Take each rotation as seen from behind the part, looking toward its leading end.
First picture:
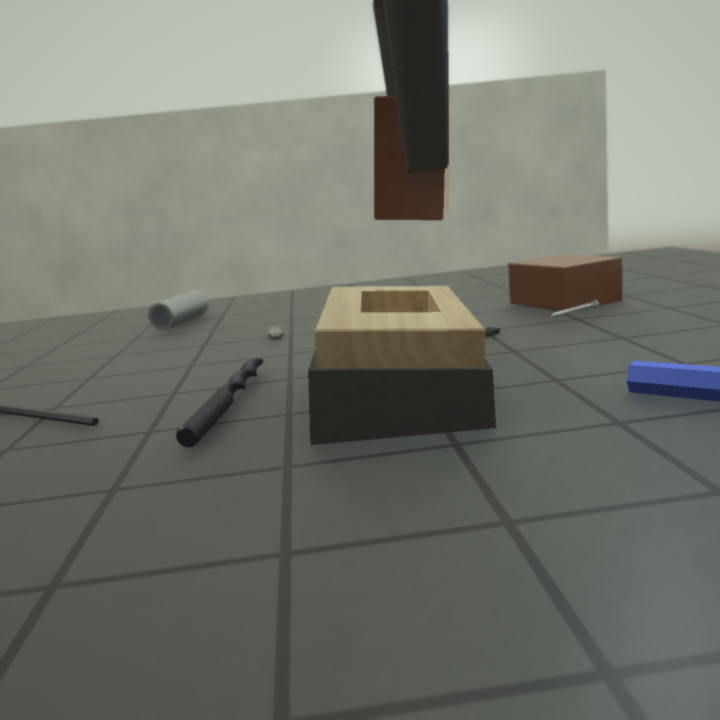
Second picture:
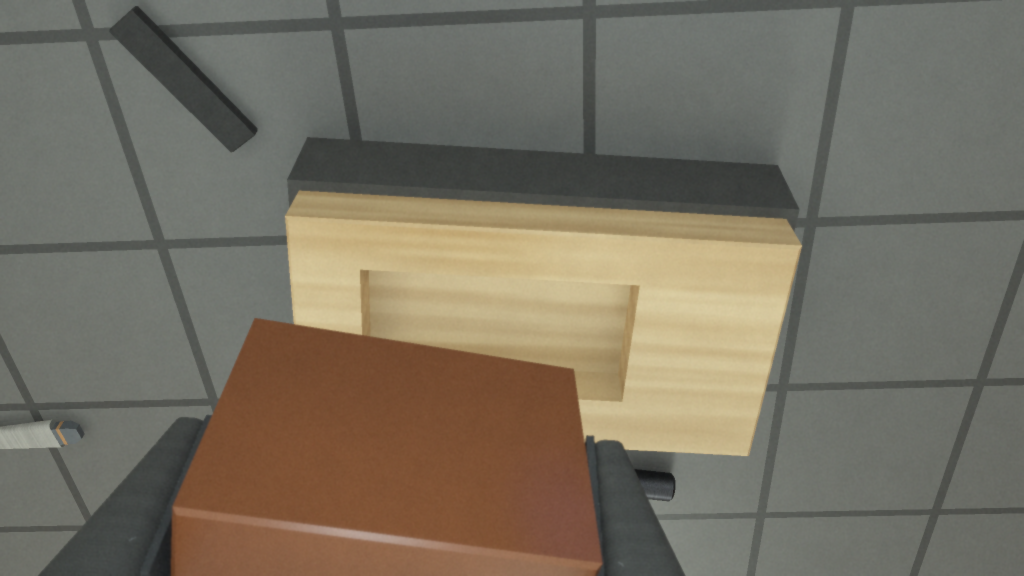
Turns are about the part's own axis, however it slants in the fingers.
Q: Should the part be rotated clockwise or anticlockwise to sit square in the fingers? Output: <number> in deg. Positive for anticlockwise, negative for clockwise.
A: 9
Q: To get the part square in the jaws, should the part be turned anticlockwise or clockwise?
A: Anticlockwise
